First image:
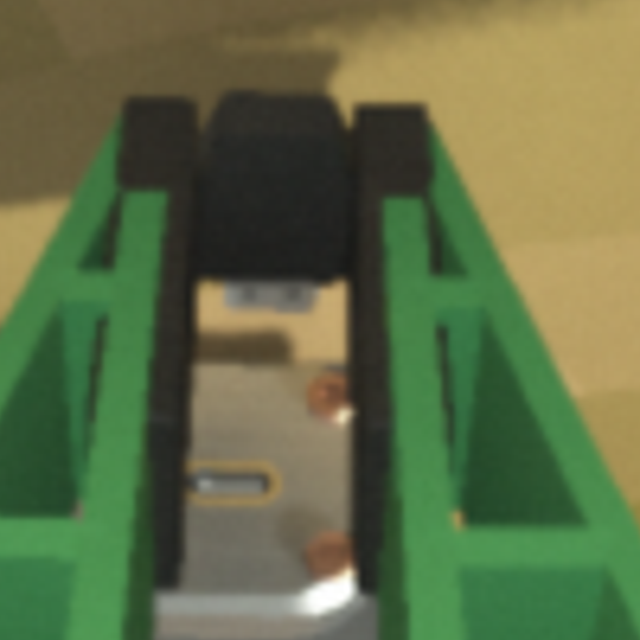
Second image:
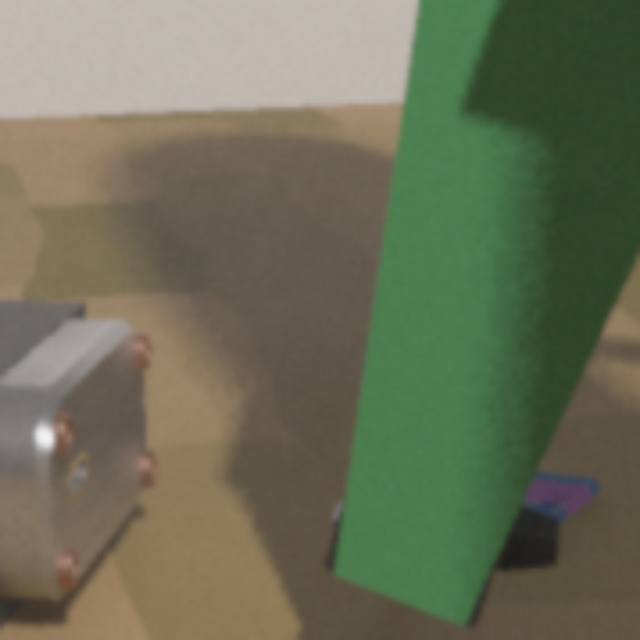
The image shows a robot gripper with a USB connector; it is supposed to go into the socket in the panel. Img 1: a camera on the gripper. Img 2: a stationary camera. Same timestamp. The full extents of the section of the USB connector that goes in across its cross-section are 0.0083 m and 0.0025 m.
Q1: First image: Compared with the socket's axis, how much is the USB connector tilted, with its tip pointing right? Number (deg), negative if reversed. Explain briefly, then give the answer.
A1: Tip at [270, 300]
20 mm back along its center line: [275, 171]
If it were straight, that would be at [272, 181]
The difference has a component of 3.2 px right
At about 12.73 px/mm, that's 3.2 / 12.73 = 0.3 mm
Its back end leans asin(0.3 / 20) = 1° that way, so its tip points left
=> -1

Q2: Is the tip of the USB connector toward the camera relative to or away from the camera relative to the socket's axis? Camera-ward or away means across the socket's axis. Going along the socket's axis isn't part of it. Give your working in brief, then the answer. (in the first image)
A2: The first image: tip at [270, 300], socket at [229, 482]
The second image: tip at [335, 517], socket at [78, 476]
Let g be the gap along the axis, d the offset away from the first image's camera, and s the offset to the right in the first image
s ≈ 3.9 mm
In the first image it looks 15.7 mm out along the axis: 0.38 g + 0.92 d - 0.02 s = 15.7
In the second image it looks 33.6 mm out along the axis: 0.97 g + 0.07 d - 0.23 s = 33.6
Solving: g = 35.4 mm, d = 2.5 mm
=> away

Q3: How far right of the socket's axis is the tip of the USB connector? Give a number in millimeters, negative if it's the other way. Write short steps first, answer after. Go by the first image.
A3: Tip at [270, 300], socket at [229, 482]
Gap along the axis ≈ 35.4 mm
Pushed straight in, it lands at [267, 460]
Its miss has a component of 38.5 px right
Scale that way ≈ 9.77 px/mm
Offset = 38.5 / 9.77 = 3.9 mm
=> 3.9

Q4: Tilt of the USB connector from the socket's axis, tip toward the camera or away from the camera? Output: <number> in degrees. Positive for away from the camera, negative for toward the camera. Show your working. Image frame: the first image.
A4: Tip at [270, 300]
20 mm back along its center line: [275, 171]
If it were straight, that would be at [272, 181]
The difference has a component of 10.2 px away from the camera
At about 10.84 px/mm, that's 10.2 / 10.84 = 0.9 mm
Its back end leans asin(0.9 / 20) = 3° that way, so its tip points toward the camera
=> -3
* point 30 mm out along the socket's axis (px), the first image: [225, 353]
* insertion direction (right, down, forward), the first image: [-0.03, 0.60, 0.80]
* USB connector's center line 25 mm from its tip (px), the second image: [534, 539]
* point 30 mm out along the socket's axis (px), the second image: [297, 488]
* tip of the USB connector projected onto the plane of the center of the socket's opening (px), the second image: [72, 502]
